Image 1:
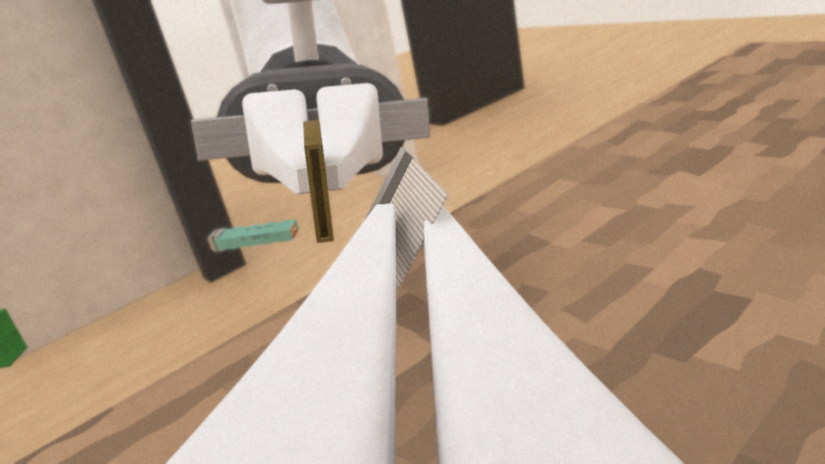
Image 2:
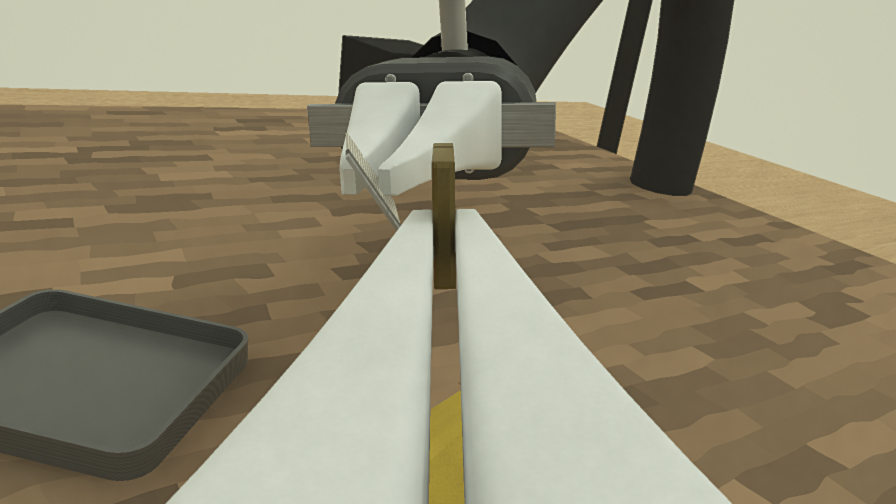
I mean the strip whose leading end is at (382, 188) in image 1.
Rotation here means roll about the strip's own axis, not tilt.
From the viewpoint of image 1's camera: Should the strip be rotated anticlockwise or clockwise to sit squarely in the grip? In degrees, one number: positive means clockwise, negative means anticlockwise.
-30

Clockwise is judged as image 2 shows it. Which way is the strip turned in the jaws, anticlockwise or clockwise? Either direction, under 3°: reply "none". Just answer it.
anticlockwise

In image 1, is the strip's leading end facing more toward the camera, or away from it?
away
